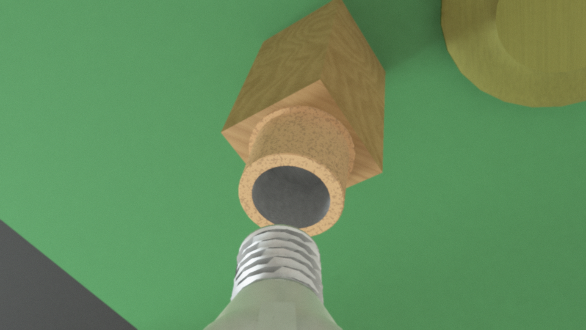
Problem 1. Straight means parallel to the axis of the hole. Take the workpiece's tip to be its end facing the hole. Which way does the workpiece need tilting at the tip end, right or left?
Right

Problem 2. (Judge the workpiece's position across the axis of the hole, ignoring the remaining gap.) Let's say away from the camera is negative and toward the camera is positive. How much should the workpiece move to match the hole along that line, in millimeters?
+3.8 mm

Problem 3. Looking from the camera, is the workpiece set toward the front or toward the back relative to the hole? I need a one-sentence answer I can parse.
It is set toward the back.

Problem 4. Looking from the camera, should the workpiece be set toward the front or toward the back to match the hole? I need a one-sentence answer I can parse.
It should be set toward the front.

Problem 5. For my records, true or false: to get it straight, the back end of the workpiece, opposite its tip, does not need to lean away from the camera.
False

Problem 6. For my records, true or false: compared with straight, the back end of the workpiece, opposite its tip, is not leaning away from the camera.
True
